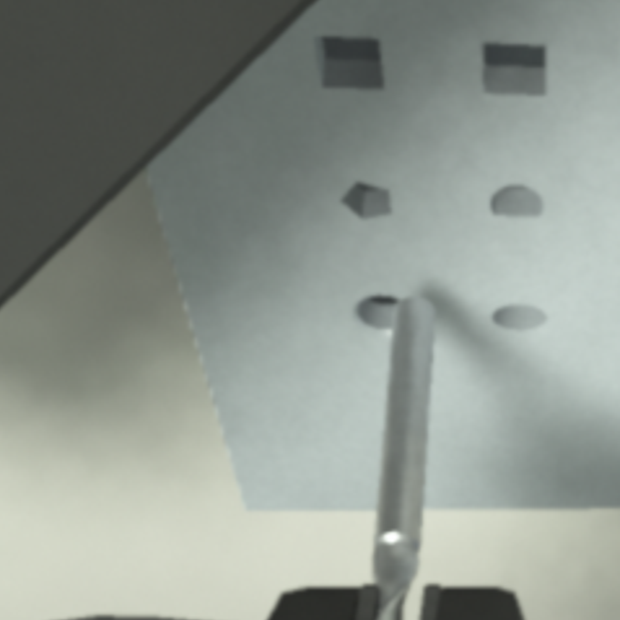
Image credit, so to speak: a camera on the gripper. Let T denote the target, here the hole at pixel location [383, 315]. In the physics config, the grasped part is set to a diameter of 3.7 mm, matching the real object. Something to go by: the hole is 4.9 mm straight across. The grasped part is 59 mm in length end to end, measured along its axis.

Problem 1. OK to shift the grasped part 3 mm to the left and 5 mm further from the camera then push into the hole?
Yes. It's already straight, so go ahead.

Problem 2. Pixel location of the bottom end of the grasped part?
(415, 307)

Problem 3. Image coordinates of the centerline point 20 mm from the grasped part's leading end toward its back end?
(401, 484)

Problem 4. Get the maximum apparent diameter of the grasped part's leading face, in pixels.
42

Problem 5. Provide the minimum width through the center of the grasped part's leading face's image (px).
28

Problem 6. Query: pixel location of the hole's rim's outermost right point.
(409, 318)

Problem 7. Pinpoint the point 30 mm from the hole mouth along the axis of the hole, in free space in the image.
(360, 584)

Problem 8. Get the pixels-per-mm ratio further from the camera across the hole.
7.1

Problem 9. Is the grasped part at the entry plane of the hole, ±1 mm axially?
No

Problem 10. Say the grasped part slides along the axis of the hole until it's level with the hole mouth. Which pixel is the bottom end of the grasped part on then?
(416, 283)
